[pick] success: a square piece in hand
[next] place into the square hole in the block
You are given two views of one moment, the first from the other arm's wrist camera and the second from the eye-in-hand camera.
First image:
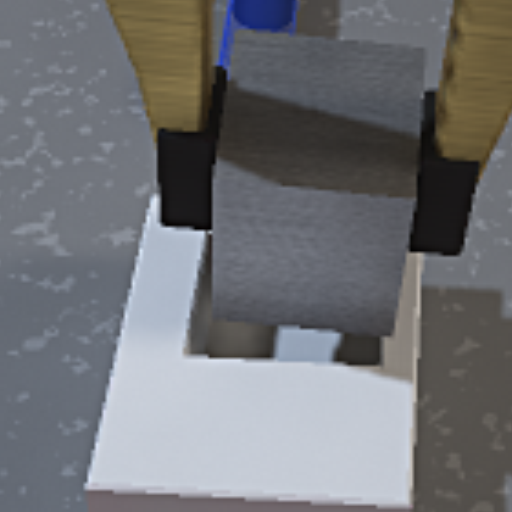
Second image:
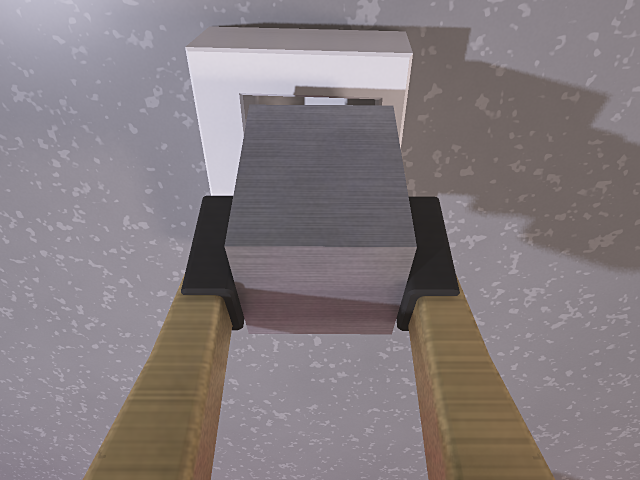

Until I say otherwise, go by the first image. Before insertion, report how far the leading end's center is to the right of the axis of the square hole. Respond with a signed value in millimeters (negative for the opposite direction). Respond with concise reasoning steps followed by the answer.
Leading end at (310, 254), square hole at (290, 294)
Gap along the axis ≈ 6.0 mm
Pushed straight in, it lands at (309, 282)
Its miss has a component of 19.2 px right
Scale that way ≈ 6.03 px/mm
Offset = 19.2 / 6.03 = 3.2 mm
=> 3.2

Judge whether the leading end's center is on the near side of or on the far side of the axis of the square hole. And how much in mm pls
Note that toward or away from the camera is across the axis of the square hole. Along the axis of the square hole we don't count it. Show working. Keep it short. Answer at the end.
The first image: leading end at (310, 254), square hole at (290, 294)
The second image: leading end at (321, 160), square hole at (310, 160)
Let g be the gap along the axis, d the offset away from the first image's camera, and s the offset to the right in the first image
s ≈ 3.2 mm
In the first image it looks 6.5 mm out along the axis: 0.75 g + 0.66 d = 6.5
In the second image it looks -0.5 mm out along the axis: 0.47 g - 0.85 d - 0.23 s = -0.5
Solving: g = 6.0 mm, d = 3.0 mm
=> far side, 3.0 mm

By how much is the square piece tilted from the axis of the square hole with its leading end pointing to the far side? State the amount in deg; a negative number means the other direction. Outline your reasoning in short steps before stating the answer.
Leading end at (310, 254)
30 mm back along its center line: (320, 138)
If it were straight, that would be at (310, 104)
The difference has a component of 28.2 px to the near side
At about 3.91 px/mm, that's 28.2 / 3.91 = 7.2 mm
Its rear end leans asin(7.2 / 30) = 14° that way, so its leading end points to the far side
=> 14

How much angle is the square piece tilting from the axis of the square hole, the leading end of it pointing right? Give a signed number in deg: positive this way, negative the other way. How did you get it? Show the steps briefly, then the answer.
Leading end at (310, 254)
30 mm back along its center line: (320, 138)
If it were straight, that would be at (310, 104)
The difference has a component of 9.7 px right
At about 6.61 px/mm, that's 9.7 / 6.61 = 1.5 mm
Its rear end leans asin(1.5 / 30) = 3° that way, so its leading end points left
=> -3
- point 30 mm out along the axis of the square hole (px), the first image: (289, 148)
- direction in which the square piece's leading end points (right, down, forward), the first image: [-0.07, 0.55, 0.83]
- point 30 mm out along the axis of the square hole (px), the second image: (296, 234)
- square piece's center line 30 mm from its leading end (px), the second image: (320, 268)
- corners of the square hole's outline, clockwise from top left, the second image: (242, 95), (379, 100), (369, 215), (254, 209)
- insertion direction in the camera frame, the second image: [0.07, -0.62, 0.78]
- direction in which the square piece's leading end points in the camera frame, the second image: [0.00, -0.79, 0.62]
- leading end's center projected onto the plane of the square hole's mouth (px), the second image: (322, 148)

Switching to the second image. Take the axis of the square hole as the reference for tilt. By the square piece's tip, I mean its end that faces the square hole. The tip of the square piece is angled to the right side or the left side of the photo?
It is angled to the left side.

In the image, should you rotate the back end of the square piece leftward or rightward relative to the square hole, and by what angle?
Leftward, 6°
